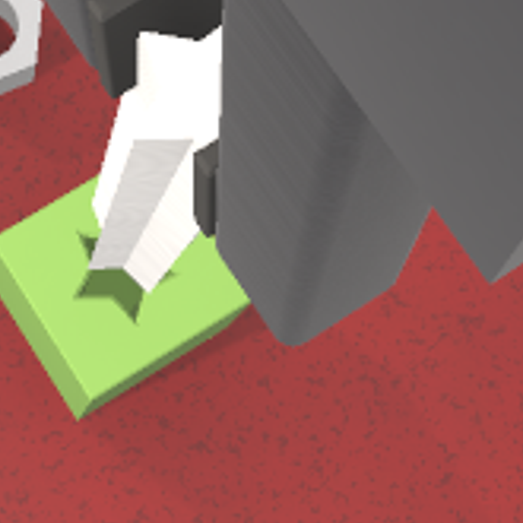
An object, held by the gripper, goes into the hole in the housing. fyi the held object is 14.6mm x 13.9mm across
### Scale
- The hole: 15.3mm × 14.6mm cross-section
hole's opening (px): (123, 268)
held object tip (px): (134, 239)
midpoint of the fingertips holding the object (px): (210, 123)
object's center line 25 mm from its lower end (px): (148, 214)
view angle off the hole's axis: 12.0°
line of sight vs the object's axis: 8.2°

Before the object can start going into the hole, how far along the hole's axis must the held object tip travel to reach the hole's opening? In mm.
Unclear from nearly end-on: probably 18 to 45 mm. A look from the side would settle it.

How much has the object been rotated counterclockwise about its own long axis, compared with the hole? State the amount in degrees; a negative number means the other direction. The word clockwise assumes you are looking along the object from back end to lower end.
0.1

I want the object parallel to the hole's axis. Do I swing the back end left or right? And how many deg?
2.0° right

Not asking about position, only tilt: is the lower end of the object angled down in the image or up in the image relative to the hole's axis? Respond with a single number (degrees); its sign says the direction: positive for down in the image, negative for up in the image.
-4.5

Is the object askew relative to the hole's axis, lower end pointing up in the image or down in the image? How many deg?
4.5° up
